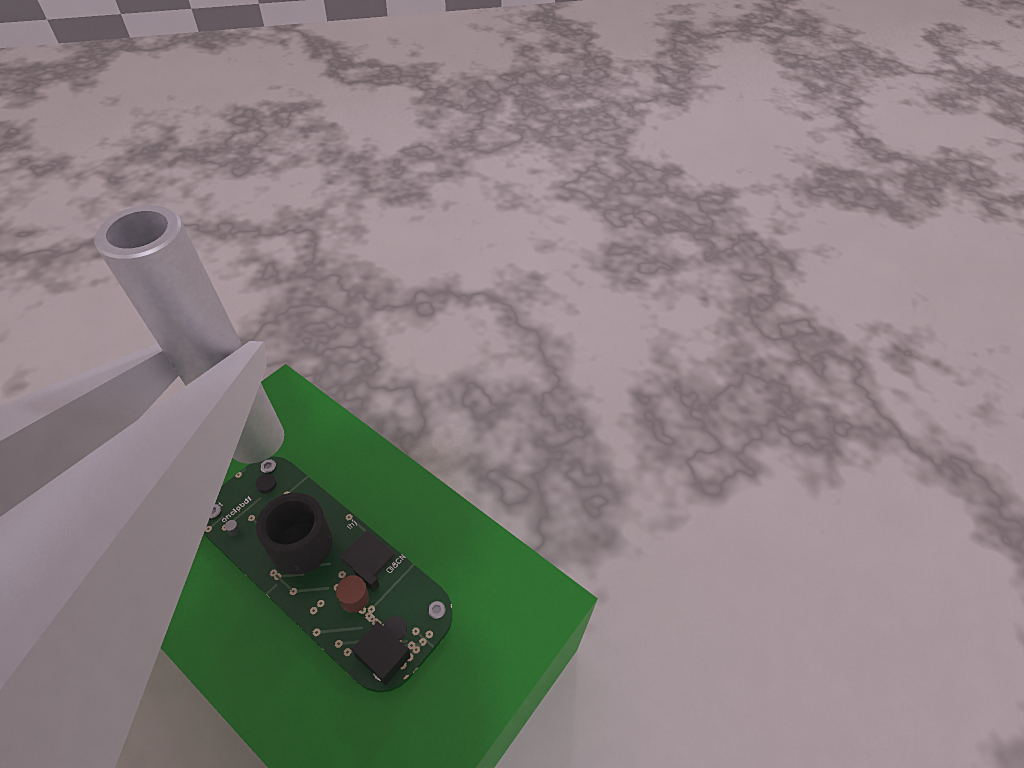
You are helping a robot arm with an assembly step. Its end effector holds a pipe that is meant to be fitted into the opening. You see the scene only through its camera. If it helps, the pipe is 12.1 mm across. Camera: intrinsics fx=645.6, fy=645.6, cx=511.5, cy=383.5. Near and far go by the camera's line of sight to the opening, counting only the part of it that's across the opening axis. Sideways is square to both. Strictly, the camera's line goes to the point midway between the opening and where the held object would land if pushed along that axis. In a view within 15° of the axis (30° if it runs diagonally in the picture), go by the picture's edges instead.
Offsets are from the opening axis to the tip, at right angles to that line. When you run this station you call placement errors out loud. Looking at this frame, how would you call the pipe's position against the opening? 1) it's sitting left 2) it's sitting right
2
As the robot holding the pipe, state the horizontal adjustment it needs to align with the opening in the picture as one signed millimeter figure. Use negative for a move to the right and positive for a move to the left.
+1.1 mm
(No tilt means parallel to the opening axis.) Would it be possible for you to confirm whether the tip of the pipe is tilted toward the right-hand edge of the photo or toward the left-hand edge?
It is tilted toward the right-hand edge.
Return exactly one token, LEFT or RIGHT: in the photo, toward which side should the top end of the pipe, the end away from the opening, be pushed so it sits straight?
RIGHT
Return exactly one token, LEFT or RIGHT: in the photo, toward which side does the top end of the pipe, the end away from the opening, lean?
LEFT
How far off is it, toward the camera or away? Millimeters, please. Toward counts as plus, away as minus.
-1.7 mm
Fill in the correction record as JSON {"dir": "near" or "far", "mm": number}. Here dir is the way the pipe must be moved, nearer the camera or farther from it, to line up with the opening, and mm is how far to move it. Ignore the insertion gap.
{"dir": "near", "mm": 1.7}
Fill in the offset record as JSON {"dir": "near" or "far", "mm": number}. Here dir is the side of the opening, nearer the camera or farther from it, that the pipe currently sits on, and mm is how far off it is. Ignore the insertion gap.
{"dir": "far", "mm": 1.7}
